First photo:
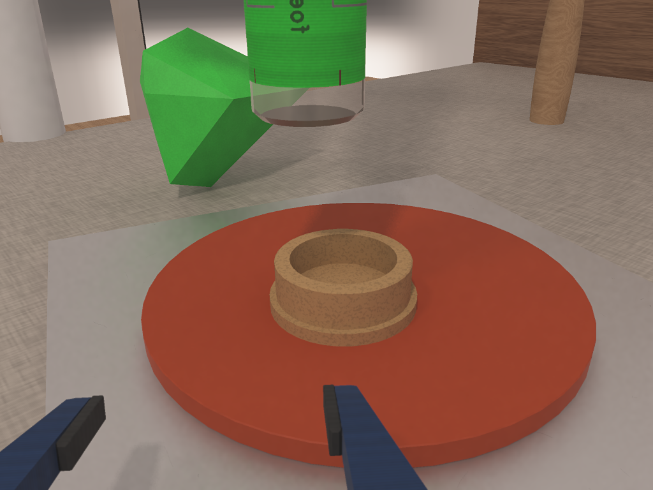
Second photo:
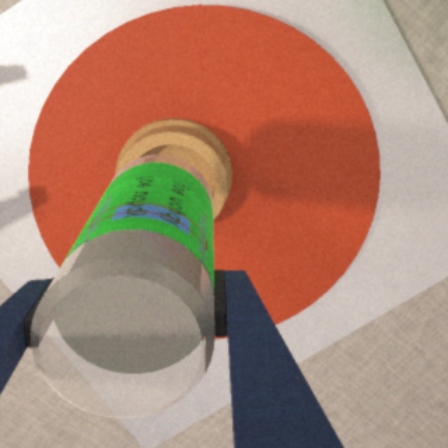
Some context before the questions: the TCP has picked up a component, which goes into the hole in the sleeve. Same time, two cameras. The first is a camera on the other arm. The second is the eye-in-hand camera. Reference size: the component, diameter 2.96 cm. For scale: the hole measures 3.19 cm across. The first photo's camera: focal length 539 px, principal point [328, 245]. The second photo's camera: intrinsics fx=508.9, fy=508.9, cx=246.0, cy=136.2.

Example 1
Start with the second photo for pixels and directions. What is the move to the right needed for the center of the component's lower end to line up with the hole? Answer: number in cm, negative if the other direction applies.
0.23
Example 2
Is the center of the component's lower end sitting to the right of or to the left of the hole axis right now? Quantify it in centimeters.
0.23 cm left
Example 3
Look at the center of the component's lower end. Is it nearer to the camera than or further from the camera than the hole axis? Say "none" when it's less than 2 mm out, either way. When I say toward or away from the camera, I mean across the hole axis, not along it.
Nearer
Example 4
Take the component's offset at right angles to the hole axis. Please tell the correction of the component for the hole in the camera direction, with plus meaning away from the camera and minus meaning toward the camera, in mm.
+9.1 mm
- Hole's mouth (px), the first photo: [343, 256]
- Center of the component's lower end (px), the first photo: [308, 115]
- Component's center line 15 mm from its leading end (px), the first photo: [306, 55]
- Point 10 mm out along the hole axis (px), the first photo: [343, 226]
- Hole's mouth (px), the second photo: [171, 186]
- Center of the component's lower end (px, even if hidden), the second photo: [160, 203]
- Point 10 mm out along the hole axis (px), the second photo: [169, 195]
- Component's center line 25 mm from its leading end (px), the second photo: [150, 241]
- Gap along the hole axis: 4.17 cm
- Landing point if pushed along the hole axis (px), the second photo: [171, 161]
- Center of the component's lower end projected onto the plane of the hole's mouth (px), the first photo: [312, 255]
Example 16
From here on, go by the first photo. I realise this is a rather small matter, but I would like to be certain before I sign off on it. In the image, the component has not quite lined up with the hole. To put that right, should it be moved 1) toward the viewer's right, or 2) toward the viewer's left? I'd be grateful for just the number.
1
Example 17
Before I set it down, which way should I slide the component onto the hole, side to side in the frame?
Right
